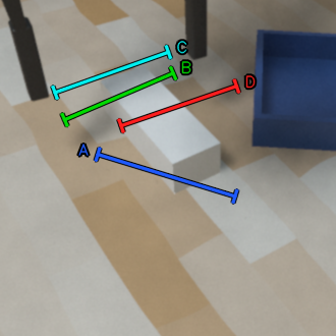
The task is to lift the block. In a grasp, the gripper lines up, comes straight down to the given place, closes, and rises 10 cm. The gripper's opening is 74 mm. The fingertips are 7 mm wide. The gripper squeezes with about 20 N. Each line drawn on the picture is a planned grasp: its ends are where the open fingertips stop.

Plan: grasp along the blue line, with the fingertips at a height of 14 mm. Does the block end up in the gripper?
No.
